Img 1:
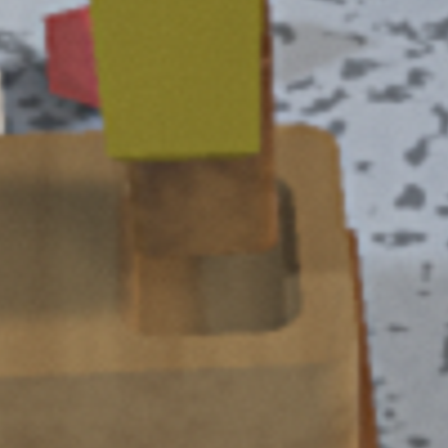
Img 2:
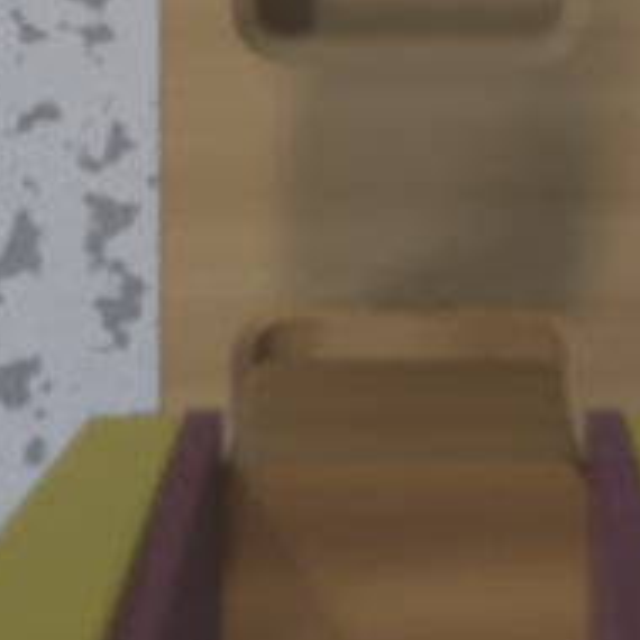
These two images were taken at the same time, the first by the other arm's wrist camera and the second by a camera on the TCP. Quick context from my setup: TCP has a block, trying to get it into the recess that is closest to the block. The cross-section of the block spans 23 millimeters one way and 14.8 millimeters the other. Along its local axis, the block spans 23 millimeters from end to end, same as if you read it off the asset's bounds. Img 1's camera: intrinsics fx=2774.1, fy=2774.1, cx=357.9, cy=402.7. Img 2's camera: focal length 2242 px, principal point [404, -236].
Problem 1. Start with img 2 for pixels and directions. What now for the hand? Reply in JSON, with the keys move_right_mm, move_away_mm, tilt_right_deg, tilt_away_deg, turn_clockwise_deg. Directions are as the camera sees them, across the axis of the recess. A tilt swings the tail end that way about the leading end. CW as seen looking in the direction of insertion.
{"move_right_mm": 0.5, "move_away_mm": 0.3, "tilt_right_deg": 0, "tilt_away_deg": 0, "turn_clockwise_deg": 0}

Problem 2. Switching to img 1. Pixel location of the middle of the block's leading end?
[203, 188]

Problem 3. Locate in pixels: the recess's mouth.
[208, 252]

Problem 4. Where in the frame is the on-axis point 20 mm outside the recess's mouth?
[201, 99]

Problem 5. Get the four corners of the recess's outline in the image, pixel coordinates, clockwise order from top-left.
[133, 186], [278, 180], [288, 322], [134, 328]

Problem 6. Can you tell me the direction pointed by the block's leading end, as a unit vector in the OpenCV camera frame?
[0.00, 0.75, 0.67]

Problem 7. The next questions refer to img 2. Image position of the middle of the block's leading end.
[404, 460]

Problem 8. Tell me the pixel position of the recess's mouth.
[410, 427]

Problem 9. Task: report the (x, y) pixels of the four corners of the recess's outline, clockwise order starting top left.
[251, 322], [569, 322], [569, 532], [251, 532]

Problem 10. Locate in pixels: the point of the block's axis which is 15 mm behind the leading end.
[404, 531]

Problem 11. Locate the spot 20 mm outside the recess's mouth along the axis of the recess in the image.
[410, 515]

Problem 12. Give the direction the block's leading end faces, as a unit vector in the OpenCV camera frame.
[0.00, 0.00, 1.00]

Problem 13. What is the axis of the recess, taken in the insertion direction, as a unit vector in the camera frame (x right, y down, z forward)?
[0.00, 0.00, 1.00]

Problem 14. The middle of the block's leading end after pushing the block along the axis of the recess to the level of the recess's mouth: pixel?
[404, 423]

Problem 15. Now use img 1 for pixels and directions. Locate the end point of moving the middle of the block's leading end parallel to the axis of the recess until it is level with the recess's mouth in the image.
[206, 255]
